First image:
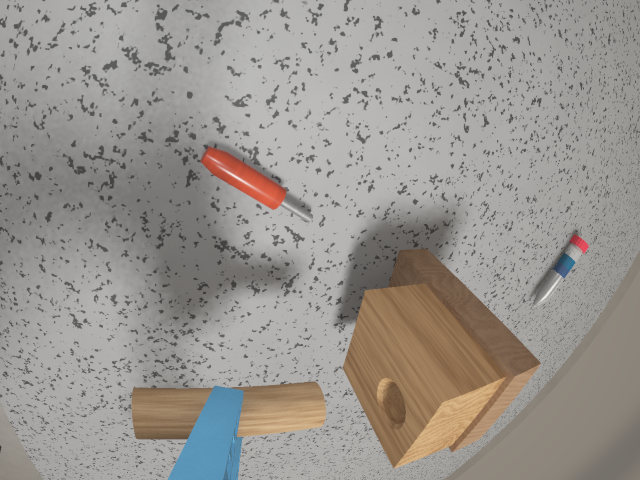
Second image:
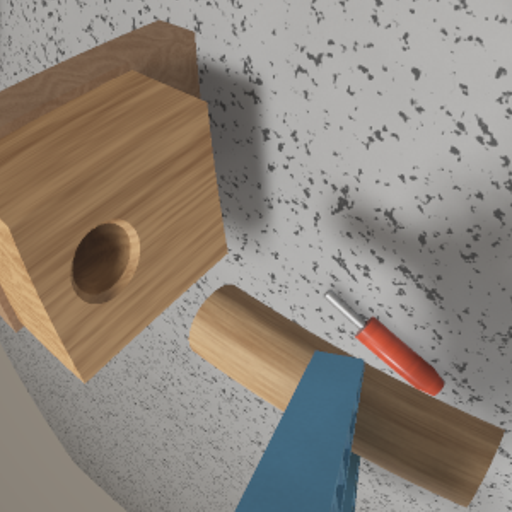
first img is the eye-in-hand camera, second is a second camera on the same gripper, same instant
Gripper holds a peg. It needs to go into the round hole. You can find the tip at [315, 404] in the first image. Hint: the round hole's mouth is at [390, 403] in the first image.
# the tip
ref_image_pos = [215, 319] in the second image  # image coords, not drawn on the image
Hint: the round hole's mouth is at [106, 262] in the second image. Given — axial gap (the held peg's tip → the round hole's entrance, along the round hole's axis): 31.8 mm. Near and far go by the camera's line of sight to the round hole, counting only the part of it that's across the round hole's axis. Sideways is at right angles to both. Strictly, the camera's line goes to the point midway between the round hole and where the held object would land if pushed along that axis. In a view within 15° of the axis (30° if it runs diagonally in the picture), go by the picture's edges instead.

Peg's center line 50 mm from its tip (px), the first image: [183, 413]
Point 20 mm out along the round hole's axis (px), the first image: [347, 415]
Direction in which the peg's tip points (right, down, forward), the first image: [0.92, 0.06, 0.40]
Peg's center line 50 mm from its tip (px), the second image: [409, 433]
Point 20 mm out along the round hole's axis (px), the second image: [159, 300]
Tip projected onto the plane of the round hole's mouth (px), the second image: [126, 260]
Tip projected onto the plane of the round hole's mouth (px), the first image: [387, 388]

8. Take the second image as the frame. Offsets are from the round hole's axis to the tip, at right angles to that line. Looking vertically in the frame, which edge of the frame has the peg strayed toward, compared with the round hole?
The top edge

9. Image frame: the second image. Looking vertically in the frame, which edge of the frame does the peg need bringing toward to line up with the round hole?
The bottom edge

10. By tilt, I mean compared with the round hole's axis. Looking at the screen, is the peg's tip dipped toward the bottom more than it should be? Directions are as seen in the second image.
No

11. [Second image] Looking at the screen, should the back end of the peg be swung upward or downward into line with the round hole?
upward

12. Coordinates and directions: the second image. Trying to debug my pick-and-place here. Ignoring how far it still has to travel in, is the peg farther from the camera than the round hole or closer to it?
Farther

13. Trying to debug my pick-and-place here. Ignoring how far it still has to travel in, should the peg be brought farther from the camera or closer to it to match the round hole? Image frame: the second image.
Closer

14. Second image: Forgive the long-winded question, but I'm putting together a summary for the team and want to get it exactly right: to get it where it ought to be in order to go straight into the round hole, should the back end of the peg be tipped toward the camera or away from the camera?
Toward

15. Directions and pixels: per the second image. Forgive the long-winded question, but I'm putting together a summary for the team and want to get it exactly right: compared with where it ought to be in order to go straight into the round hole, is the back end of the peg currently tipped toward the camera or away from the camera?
Away
